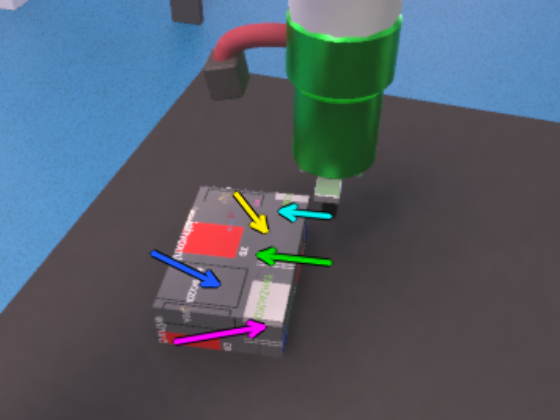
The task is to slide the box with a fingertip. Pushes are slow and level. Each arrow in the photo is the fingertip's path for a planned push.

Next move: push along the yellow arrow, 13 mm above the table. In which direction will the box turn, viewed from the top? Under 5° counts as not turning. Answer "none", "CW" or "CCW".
CW

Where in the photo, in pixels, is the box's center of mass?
(238, 265)

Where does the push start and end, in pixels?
From (236, 194) to (265, 230)
